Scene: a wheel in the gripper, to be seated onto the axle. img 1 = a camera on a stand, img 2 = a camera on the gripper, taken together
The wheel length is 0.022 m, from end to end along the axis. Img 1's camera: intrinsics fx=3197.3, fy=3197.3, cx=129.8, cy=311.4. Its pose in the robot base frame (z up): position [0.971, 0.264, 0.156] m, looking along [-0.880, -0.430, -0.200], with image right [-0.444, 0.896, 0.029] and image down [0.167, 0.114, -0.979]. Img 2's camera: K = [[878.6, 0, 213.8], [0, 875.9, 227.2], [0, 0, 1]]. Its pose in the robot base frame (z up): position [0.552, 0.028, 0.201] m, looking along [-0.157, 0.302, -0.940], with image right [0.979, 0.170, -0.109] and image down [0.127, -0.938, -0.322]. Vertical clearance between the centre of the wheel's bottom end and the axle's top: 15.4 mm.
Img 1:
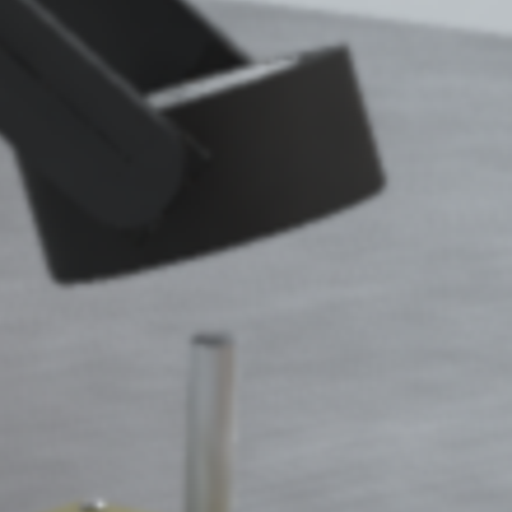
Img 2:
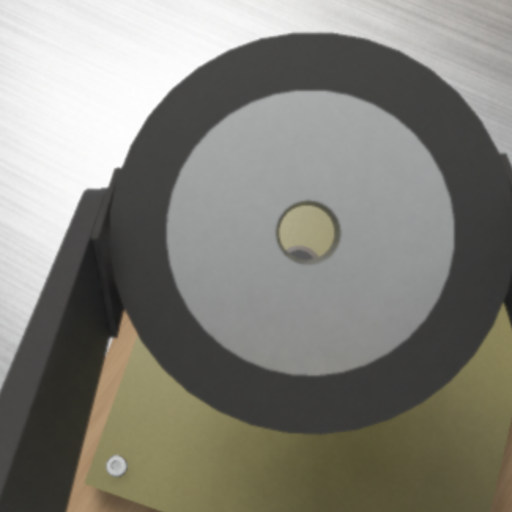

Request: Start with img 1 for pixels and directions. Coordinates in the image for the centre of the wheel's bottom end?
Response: [219, 235]
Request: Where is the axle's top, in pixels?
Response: [214, 333]
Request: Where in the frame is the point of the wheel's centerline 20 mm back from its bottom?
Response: [182, 105]
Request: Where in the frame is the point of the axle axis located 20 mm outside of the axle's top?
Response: [219, 202]
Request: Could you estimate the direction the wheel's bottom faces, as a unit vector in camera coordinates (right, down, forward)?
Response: [0.28, 0.95, 0.11]
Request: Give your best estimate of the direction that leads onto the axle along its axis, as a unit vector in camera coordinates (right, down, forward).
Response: [-0.03, 0.98, 0.20]
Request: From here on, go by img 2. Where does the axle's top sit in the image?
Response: [298, 265]
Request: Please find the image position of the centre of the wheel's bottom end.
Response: [306, 232]
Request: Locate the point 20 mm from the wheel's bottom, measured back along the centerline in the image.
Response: [308, 232]
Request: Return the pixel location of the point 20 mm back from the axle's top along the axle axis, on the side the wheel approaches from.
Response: [296, 227]
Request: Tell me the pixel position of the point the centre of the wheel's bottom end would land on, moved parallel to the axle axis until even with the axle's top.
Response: [307, 261]
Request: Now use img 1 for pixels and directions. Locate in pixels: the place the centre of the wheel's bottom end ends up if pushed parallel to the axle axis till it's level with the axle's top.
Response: [216, 336]
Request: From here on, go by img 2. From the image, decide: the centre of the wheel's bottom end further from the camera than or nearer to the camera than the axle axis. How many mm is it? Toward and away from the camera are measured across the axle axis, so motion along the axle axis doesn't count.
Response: Further, 0.6 mm
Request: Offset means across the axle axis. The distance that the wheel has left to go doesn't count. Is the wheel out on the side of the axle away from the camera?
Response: Yes
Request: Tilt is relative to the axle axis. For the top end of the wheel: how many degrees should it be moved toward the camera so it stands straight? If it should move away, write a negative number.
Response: -19°
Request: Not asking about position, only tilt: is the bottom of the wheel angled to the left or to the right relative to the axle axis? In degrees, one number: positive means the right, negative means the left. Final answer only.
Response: 0
